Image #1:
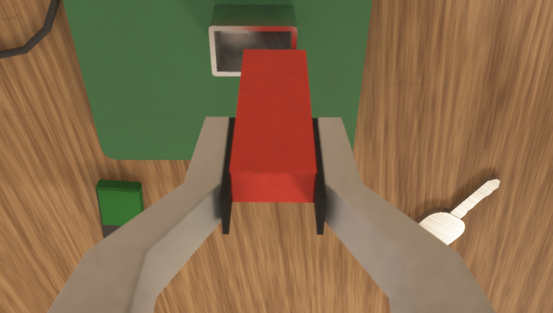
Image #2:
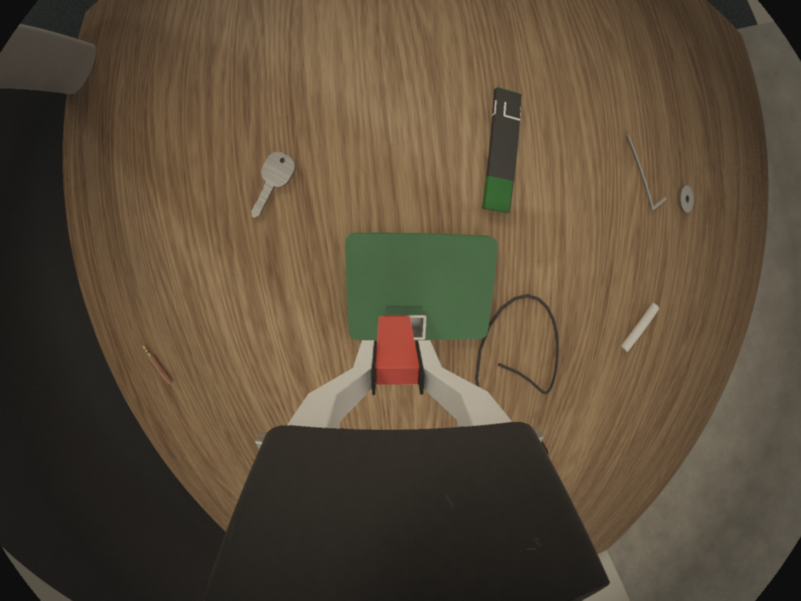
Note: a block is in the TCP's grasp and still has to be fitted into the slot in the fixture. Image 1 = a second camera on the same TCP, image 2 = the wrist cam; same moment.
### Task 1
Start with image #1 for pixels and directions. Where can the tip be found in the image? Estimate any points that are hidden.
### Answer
(274, 62)

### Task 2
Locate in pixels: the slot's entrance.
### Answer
(253, 52)

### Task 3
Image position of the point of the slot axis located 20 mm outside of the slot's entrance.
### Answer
(250, 84)

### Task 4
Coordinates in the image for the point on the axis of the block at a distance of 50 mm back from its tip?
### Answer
(273, 162)

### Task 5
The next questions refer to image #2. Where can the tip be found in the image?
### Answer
(394, 323)

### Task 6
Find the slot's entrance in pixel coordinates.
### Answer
(404, 327)

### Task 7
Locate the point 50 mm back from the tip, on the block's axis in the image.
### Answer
(396, 365)

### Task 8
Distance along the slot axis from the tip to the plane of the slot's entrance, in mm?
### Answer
0 mm

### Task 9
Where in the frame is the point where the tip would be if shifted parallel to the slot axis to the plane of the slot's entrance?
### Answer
(394, 322)

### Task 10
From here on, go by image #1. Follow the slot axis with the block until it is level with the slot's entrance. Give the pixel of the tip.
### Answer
(274, 62)

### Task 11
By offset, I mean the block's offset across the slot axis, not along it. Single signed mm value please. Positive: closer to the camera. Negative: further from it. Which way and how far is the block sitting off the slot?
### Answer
-3

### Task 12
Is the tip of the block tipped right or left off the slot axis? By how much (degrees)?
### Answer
Right, 0.3°

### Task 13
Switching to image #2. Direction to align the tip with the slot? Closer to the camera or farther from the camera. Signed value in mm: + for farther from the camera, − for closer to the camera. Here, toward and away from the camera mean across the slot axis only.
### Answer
+4

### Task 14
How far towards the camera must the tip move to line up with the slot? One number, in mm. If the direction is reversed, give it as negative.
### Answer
-4
